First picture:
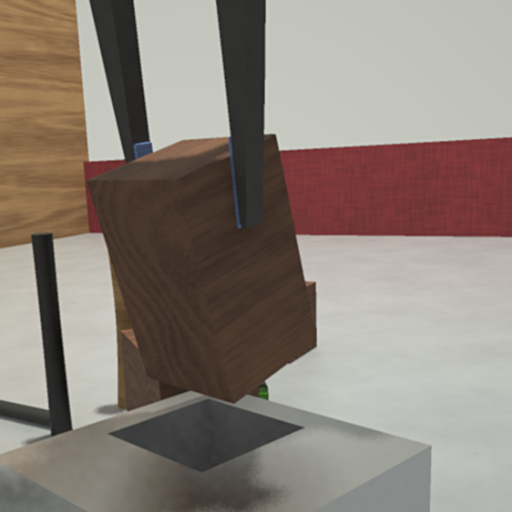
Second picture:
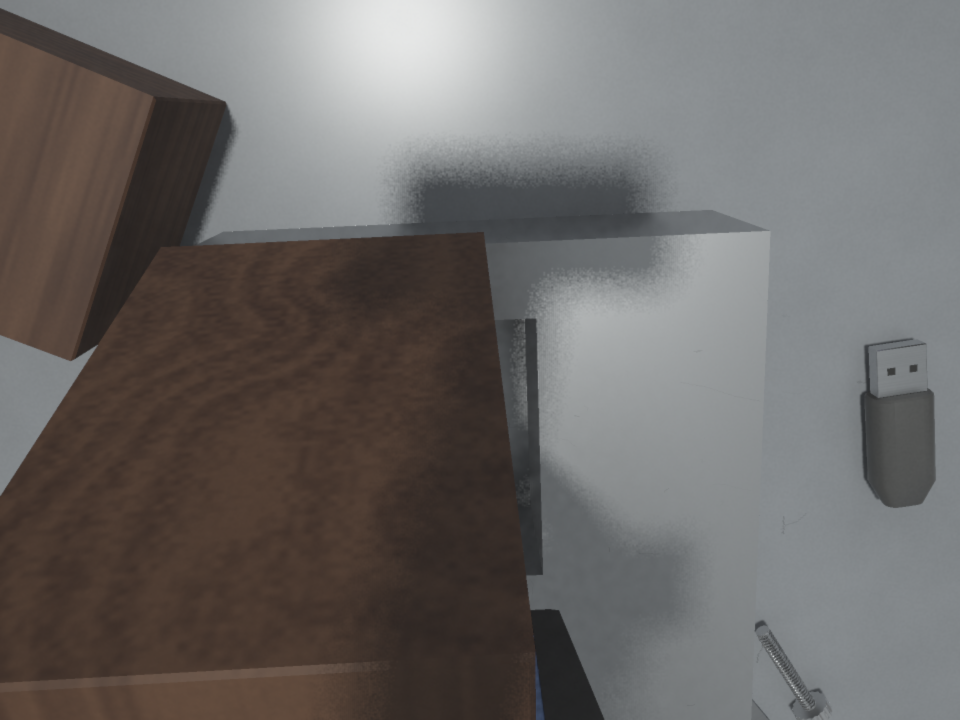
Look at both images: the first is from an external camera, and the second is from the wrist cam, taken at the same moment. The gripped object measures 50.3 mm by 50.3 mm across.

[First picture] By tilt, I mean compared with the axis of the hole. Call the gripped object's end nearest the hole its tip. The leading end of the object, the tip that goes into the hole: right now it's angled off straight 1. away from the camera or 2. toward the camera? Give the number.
1
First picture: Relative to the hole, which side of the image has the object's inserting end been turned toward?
Right
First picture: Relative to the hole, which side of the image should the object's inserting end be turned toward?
Left
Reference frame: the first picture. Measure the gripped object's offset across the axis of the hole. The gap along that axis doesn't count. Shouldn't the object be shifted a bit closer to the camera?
Yes
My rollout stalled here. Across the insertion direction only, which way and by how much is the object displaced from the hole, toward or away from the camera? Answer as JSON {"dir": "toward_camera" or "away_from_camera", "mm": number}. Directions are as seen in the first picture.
{"dir": "away_from_camera", "mm": 22.0}
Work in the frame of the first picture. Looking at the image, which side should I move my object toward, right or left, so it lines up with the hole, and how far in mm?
Left, 11.7 mm
